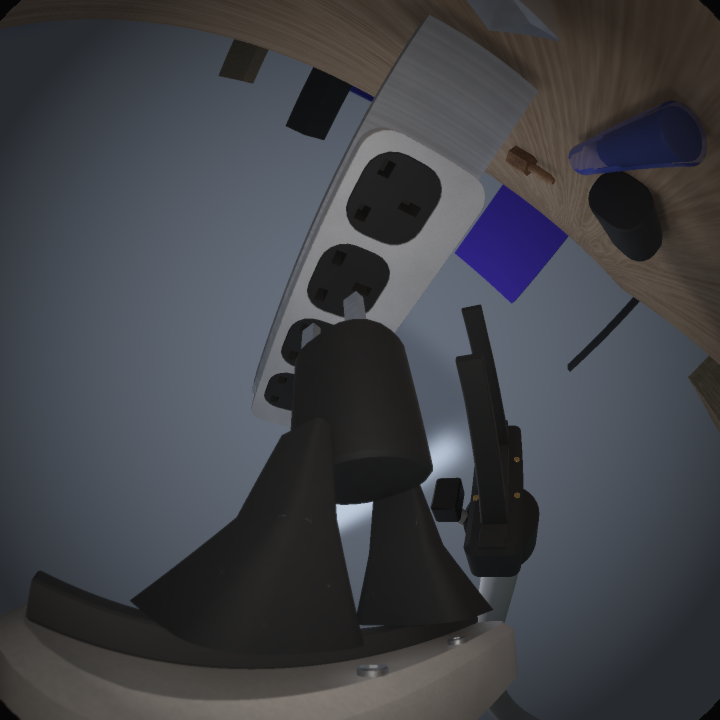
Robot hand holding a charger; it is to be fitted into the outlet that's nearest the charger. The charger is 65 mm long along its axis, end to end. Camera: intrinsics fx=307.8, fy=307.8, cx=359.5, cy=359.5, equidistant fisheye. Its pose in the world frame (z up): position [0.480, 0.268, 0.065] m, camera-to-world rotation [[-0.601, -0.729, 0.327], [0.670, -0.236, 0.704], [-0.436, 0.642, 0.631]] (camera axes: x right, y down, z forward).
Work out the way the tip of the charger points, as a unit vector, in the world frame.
[0.80, 0.60, 0.00]
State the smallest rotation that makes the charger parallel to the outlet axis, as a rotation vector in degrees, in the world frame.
[0, 0, 3]
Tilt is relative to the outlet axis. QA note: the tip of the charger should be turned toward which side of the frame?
Right
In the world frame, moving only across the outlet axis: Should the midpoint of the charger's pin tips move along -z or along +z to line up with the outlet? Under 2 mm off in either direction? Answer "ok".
ok
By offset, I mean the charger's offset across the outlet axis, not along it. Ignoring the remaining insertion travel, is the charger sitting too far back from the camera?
Yes.
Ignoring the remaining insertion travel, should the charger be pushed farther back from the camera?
No.
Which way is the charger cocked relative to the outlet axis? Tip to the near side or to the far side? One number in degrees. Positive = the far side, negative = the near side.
-1.1
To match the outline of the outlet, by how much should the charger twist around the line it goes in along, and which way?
Anticlockwise, 24.8°.
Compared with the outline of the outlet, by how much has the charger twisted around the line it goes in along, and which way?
Clockwise, 24.8°.
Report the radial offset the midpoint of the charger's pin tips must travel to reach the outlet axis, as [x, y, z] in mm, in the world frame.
[0.0, 0.0, -1.0]
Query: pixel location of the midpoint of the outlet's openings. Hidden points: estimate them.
(347, 283)
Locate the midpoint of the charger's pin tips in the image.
(347, 327)
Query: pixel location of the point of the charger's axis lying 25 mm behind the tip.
(351, 374)
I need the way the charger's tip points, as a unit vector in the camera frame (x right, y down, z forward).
[-0.08, -0.73, 0.68]
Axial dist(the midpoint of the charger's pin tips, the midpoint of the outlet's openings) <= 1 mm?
No
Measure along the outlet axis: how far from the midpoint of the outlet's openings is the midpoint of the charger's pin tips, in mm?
32.1 mm
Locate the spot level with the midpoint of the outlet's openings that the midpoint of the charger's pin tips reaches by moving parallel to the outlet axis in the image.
(346, 285)
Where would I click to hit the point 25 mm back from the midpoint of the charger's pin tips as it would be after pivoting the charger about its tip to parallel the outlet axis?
(348, 373)
